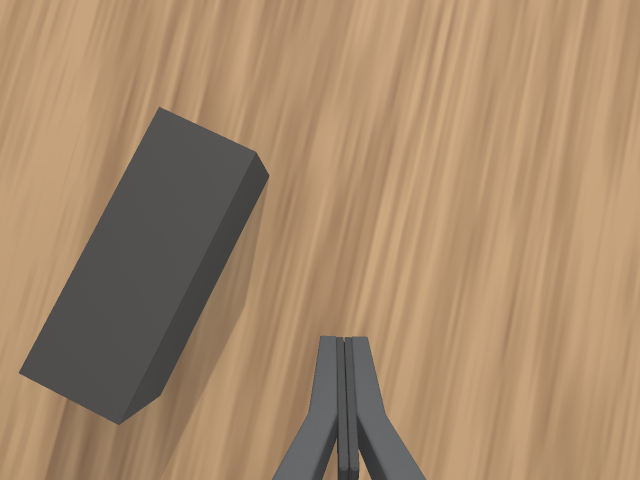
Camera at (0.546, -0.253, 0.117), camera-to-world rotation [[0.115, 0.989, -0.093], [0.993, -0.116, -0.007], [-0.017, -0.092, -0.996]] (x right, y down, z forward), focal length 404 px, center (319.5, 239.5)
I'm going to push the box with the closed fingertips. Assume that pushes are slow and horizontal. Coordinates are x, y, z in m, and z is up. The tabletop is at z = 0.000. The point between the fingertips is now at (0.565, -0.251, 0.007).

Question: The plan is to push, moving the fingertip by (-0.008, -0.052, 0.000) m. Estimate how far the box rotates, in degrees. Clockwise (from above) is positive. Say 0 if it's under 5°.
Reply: 21

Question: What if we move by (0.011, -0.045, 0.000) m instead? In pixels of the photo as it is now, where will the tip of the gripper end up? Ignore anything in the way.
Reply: (179, 410)

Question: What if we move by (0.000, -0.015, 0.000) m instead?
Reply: (285, 356)
